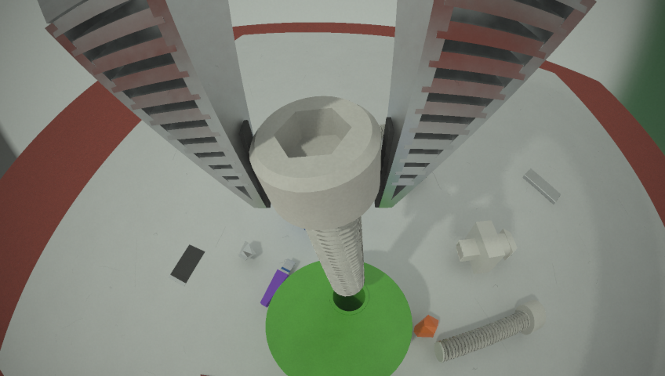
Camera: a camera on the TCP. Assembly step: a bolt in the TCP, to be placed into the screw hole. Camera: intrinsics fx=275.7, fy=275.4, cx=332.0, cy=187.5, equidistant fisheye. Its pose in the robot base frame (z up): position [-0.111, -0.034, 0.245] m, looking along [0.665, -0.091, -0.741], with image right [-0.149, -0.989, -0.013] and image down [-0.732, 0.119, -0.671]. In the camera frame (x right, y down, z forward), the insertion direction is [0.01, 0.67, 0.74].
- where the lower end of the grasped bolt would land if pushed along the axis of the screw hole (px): (346, 296)
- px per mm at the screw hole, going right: 1.5
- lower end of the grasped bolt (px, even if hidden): (347, 280)
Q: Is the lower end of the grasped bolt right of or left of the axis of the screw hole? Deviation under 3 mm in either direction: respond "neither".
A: neither
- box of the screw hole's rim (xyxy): [332, 281, 365, 311]
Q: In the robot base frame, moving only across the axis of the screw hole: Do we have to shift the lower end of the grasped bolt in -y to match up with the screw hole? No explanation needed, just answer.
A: yes
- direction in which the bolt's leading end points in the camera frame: [0.12, 0.58, 0.80]
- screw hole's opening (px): (349, 296)
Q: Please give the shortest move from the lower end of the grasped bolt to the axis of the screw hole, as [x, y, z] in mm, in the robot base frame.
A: [-0.1, -2.0, 0.0]
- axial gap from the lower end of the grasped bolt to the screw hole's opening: 28.2 mm
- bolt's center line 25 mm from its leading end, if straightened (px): (349, 260)
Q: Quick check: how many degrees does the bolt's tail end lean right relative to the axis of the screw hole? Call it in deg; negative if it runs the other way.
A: -5
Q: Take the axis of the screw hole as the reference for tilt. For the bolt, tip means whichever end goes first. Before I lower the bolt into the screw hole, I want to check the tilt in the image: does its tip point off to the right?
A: Yes
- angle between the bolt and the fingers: 6°
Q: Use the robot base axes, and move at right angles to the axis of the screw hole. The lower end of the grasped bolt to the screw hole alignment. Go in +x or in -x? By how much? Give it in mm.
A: 0.1 mm -x
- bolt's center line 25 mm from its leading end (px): (344, 265)
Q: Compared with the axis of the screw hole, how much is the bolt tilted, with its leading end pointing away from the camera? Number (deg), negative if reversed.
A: 7
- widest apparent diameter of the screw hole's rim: 33 px
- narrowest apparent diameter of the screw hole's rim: 30 px
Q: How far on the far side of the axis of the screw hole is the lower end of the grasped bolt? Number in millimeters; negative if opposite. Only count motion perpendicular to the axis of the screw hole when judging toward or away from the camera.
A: -0.5
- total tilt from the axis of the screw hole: 9°
